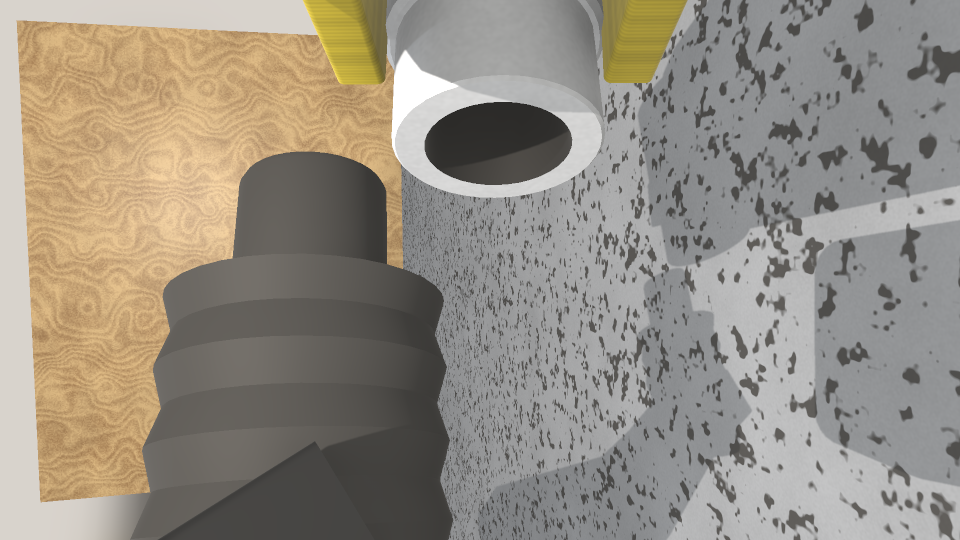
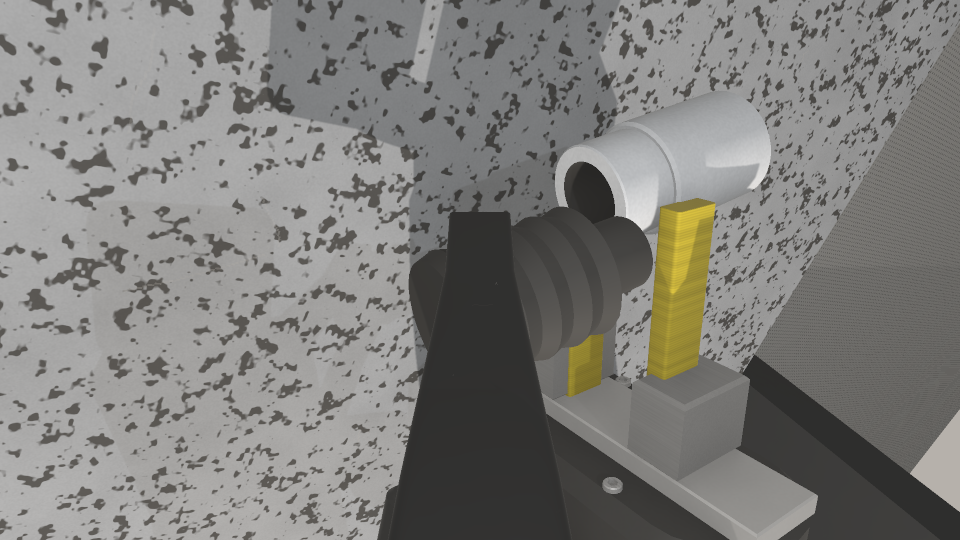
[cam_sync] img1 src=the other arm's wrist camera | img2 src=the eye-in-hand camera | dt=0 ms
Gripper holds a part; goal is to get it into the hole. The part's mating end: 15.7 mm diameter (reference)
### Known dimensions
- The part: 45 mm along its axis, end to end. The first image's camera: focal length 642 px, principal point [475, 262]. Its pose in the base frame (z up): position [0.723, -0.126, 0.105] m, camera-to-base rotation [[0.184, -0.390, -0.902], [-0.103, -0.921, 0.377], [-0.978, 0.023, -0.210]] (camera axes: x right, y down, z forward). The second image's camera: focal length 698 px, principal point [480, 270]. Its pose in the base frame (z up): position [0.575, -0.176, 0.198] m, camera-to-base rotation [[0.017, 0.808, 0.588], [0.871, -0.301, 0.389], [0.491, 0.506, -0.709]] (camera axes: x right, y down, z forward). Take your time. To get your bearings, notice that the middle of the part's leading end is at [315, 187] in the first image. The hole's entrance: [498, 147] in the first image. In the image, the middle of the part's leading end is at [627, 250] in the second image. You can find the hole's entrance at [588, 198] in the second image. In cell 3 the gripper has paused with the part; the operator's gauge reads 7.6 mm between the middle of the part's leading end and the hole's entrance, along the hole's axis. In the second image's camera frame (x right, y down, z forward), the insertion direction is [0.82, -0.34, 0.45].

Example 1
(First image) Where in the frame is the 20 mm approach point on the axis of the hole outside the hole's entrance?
[503, 303]
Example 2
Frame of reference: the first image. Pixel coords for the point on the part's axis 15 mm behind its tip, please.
[309, 317]
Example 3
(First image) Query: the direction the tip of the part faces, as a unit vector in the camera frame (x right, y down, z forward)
[-0.06, -0.92, 0.38]
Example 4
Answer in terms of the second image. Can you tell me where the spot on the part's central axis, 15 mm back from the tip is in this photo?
[571, 273]
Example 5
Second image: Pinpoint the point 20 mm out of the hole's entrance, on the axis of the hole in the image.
[520, 225]
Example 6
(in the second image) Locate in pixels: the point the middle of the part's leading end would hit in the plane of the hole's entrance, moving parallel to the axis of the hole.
[653, 238]
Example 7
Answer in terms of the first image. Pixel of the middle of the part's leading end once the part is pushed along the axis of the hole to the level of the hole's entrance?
[320, 130]
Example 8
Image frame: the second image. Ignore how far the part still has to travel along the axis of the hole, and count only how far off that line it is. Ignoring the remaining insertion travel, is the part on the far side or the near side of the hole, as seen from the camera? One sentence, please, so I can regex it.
It is on the near side.
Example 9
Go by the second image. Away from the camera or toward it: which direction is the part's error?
Toward the camera.
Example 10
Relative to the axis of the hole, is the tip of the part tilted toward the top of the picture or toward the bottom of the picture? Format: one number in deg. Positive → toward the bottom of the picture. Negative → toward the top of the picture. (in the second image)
2.0
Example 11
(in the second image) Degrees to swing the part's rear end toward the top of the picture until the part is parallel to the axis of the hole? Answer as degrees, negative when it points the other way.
-2.0
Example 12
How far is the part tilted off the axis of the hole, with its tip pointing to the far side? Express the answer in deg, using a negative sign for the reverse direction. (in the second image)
-1.6
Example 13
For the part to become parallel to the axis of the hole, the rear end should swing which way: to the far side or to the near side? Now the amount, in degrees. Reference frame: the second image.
1.6° to the near side
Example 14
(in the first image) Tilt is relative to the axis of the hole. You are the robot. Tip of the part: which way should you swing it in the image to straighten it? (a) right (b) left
a
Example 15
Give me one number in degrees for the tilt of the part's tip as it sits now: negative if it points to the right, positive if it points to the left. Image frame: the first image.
+2.5°
